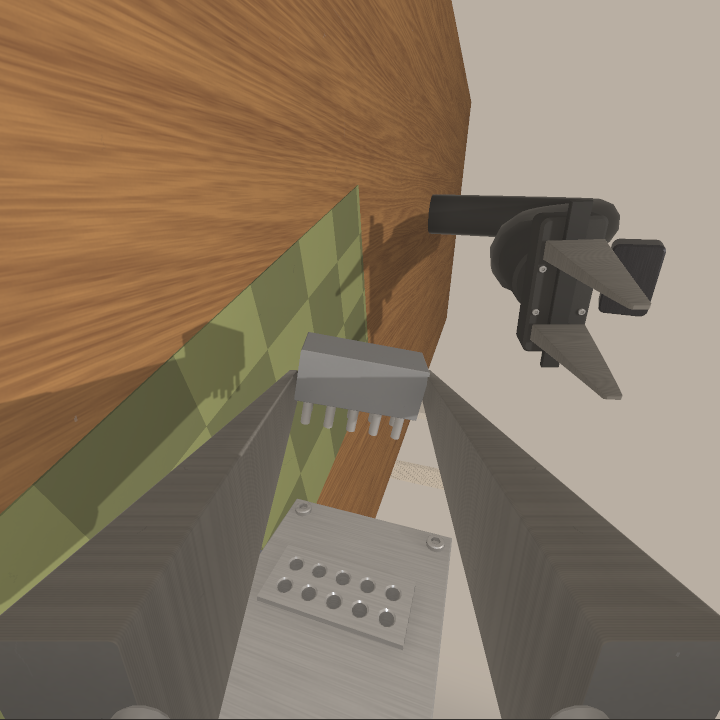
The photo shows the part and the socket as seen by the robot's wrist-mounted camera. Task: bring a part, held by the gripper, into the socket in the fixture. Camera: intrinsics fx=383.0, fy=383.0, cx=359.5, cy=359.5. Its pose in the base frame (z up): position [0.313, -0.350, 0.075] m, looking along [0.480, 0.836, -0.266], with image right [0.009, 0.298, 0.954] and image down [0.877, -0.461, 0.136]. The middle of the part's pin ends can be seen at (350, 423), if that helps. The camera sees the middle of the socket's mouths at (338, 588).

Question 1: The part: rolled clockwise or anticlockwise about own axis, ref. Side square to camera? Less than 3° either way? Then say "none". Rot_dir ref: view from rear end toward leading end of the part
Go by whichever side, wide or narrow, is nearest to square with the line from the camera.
anticlockwise
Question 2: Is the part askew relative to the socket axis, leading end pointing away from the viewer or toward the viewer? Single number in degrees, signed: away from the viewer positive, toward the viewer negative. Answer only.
2.7
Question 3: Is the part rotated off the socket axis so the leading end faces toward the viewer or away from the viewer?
away
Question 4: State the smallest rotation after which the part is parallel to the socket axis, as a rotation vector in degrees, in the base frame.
[-1, -9, 0]
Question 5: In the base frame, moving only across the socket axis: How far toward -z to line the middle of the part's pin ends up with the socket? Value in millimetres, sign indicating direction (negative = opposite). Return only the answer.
-9.1
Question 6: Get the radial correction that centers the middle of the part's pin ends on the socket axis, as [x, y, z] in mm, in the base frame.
[-5.0, -35.9, 9.1]
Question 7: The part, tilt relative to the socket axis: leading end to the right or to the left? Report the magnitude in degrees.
left, 9.1°
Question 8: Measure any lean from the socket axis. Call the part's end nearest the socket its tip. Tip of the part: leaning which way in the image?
Left
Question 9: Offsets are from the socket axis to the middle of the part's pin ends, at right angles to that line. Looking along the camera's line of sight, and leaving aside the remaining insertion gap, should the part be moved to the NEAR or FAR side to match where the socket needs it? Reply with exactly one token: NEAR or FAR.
NEAR
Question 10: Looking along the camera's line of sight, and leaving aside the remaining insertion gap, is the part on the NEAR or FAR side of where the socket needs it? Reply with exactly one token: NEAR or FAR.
FAR
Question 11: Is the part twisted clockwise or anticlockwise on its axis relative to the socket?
anticlockwise
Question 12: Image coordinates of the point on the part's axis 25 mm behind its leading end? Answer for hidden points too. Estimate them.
(364, 360)
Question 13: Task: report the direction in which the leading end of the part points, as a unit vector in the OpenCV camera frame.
[-0.19, 0.90, 0.39]
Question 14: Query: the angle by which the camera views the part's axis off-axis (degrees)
57.4°
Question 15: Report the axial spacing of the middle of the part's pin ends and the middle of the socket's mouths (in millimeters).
35.6 mm
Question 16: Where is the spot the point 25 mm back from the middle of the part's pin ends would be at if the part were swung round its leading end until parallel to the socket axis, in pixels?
(352, 358)
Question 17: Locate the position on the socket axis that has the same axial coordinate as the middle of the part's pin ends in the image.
(339, 494)
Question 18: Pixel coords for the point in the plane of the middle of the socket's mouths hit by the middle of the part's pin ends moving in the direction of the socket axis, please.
(348, 502)
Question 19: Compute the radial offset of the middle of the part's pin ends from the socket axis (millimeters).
37.3 mm
